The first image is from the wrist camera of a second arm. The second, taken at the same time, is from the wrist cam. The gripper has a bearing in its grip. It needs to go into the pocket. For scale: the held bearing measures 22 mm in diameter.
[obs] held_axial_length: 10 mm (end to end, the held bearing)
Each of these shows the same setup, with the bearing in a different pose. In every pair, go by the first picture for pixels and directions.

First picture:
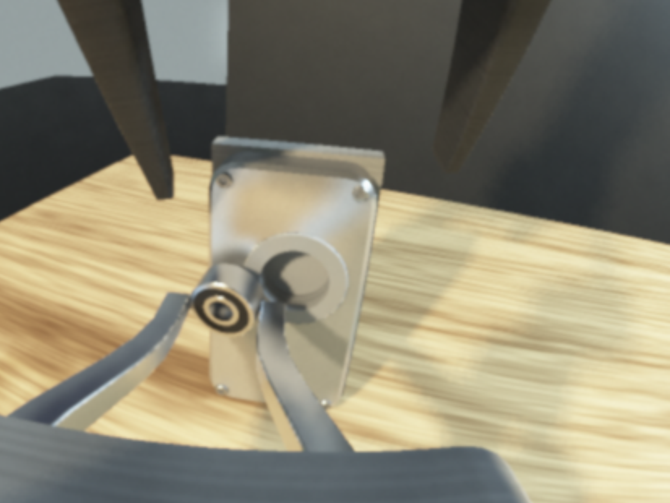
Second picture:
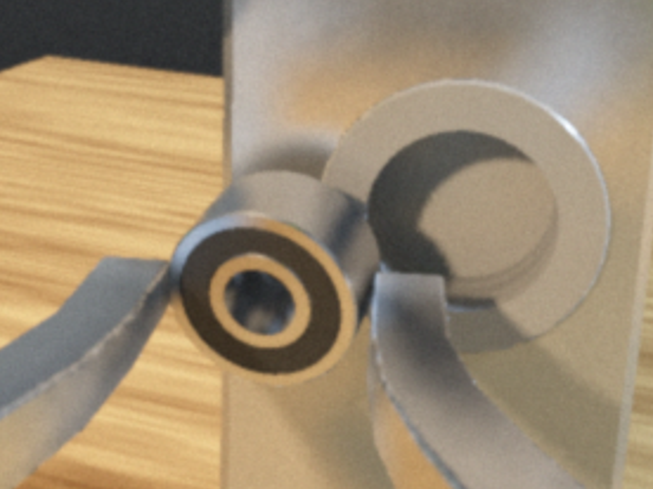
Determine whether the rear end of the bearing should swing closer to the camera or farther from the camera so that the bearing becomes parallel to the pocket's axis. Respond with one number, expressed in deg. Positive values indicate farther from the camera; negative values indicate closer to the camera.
-9
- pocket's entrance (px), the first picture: [294, 281]
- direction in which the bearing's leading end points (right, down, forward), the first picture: [0.35, -0.48, 0.81]
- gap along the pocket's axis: 3.2 mm

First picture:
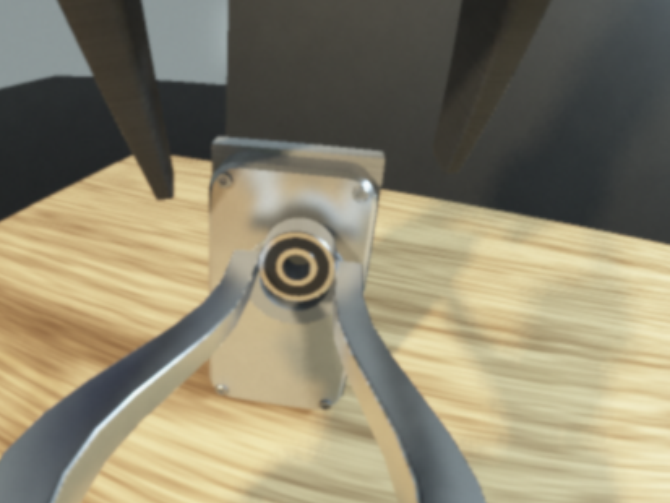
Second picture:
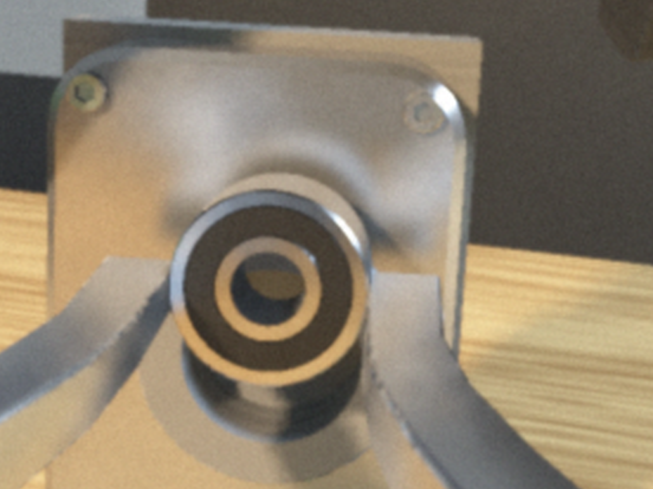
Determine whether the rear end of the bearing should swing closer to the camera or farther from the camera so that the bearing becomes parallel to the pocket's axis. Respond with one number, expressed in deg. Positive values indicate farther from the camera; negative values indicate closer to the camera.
3
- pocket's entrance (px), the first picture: [294, 281]
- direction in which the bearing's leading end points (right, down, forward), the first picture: [0.22, -0.33, 0.92]
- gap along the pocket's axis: 5.0 mm
